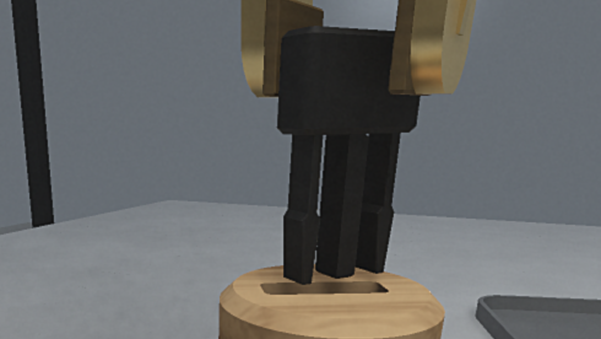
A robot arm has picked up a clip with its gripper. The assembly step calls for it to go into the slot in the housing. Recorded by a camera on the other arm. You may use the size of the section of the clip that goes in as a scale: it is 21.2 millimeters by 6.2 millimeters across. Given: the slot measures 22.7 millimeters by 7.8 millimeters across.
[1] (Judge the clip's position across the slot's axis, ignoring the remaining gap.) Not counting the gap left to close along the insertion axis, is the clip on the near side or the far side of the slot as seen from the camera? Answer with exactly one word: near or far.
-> far

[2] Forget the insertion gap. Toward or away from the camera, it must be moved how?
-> Toward the camera

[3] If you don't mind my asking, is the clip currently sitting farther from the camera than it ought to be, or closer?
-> farther

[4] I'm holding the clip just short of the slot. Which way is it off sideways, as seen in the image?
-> Right.

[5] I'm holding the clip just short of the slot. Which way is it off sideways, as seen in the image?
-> Right.

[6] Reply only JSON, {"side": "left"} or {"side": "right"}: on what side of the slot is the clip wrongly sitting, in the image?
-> {"side": "right"}
